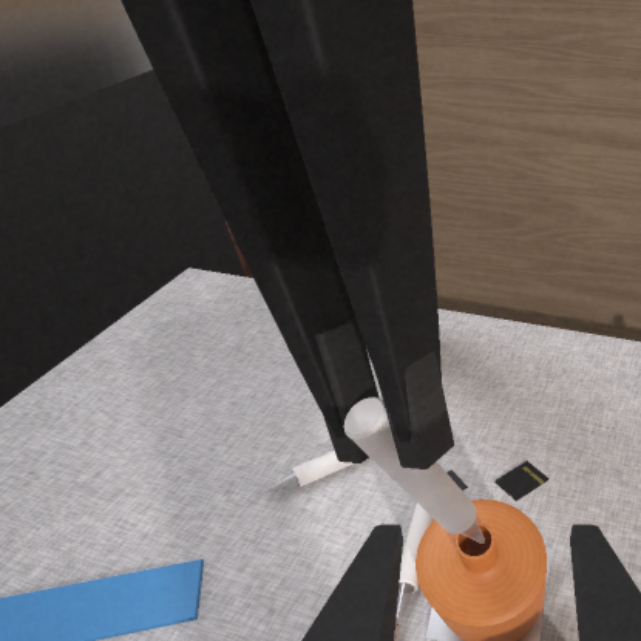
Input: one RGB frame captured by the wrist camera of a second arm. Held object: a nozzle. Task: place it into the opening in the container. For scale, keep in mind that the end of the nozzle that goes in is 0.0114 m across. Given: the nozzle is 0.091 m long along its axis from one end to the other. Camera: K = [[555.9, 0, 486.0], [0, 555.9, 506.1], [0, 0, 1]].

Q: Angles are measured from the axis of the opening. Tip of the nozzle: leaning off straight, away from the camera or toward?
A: Toward
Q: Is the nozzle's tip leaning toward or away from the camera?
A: It's leaning toward the camera.
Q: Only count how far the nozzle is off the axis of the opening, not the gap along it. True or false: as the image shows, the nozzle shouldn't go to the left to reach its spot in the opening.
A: False
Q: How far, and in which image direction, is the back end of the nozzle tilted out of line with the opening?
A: 15° to the left
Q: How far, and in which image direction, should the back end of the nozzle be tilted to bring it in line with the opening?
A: 15° to the right
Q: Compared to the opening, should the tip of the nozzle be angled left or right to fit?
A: Left.
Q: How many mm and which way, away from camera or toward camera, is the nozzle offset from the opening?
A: 5 mm toward the camera.
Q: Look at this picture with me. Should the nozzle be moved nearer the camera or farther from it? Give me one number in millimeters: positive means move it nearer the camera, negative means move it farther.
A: -5 mm
